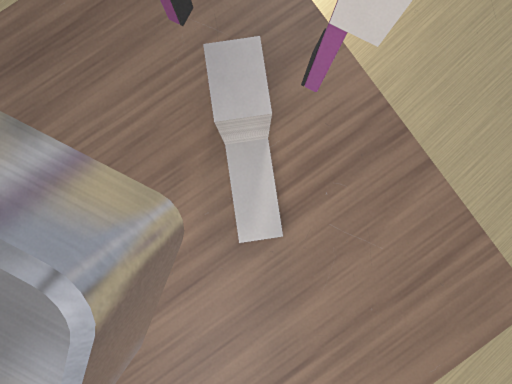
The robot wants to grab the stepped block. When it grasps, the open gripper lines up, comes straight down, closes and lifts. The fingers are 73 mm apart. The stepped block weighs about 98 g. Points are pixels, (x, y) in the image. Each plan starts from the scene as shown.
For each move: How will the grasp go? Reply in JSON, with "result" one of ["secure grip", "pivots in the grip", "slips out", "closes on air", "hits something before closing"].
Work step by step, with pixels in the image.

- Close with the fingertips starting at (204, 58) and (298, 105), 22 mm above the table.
Way in: clear.
The fingers overlap it by 42 mm from their tips.
They meet a corner or a slope.
That's too steep for friction to hold.
Answer: {"result": "slips out"}

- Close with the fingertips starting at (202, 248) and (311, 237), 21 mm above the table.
Way in: clear.
Between the pads: nothing. They close 10 mm short of it.
Answer: {"result": "closes on air"}

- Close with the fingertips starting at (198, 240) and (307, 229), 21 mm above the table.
Way in: clear.
Between the pads: nothing. They close 10 mm short of it.
Answer: {"result": "closes on air"}

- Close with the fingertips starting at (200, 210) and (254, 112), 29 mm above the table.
Way in: a finger hits the stepped block at (245, 83).
Answer: {"result": "hits something before closing"}

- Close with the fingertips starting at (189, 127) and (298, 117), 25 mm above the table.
Way in: clear.
The fingers overlap it by 38 mm from their tips.
Width at the pads: 31 mm
Once gripped, the pads press on it head-on.
Weight: about 98 g
Center of mass: (243, 122), 0 mm horizontally from the middle of where it's gripped
The pads can hold that.
Answer: {"result": "secure grip"}
